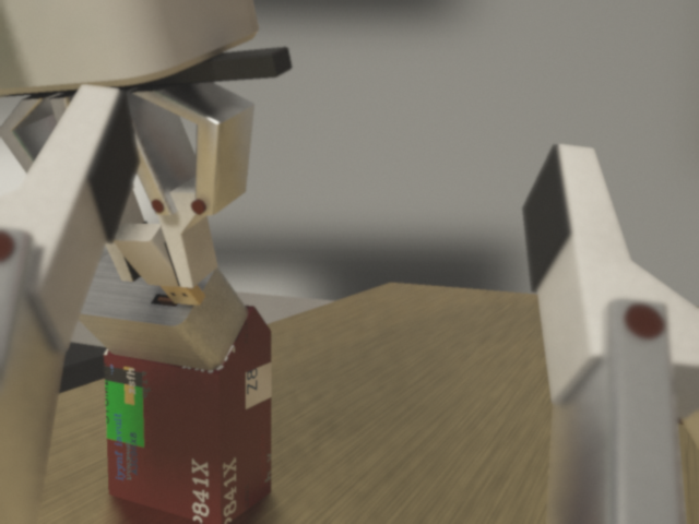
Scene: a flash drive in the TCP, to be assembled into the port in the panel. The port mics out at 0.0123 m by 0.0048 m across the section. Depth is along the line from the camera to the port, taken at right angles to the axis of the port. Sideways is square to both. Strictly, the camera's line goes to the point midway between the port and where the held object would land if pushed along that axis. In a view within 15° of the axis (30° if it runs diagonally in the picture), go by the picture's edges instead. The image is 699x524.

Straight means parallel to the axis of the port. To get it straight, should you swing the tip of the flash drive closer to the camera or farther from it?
farther
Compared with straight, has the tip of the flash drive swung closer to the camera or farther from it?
closer
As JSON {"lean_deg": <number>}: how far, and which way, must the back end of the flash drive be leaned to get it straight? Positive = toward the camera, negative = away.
{"lean_deg": 3}
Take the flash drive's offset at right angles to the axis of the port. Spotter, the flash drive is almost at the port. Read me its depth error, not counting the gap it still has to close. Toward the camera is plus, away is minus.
+11 mm
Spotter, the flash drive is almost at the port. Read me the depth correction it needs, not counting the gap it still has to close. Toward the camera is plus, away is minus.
-11 mm
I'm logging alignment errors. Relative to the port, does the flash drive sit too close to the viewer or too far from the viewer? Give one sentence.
It sits too close to the viewer.
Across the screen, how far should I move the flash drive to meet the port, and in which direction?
7 mm to the left
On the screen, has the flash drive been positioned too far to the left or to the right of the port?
It has been positioned too far to the right.
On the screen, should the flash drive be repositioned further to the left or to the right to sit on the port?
It should be repositioned further to the left.
